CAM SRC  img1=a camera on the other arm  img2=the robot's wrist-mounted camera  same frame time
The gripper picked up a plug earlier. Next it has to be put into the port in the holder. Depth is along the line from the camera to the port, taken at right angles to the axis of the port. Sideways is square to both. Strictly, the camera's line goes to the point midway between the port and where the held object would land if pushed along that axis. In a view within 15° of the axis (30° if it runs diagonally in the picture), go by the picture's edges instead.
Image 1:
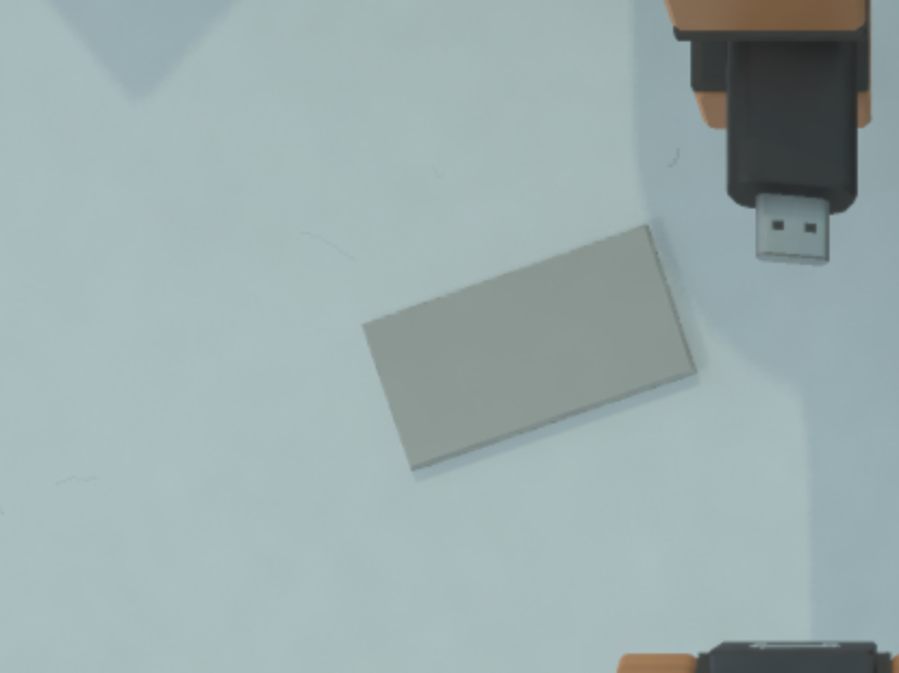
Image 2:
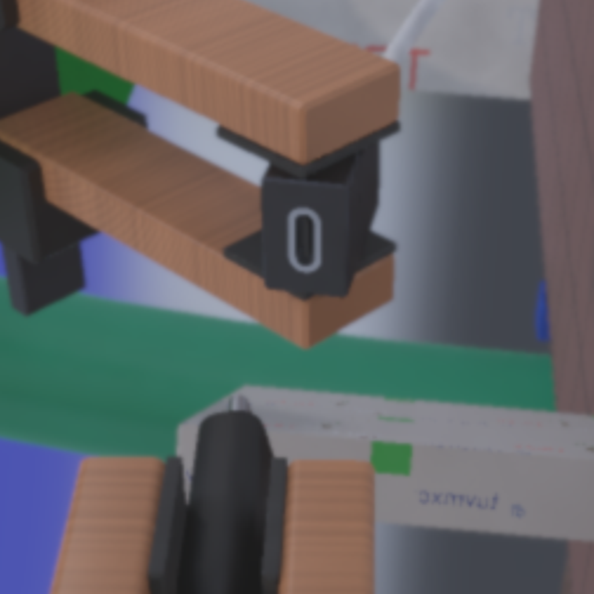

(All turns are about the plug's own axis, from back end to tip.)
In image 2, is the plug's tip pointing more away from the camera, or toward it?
Away
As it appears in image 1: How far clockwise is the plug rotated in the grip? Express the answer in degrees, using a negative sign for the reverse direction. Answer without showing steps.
13
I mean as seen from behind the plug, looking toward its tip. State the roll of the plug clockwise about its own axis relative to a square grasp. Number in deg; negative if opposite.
-13
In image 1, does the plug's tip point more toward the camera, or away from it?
Toward
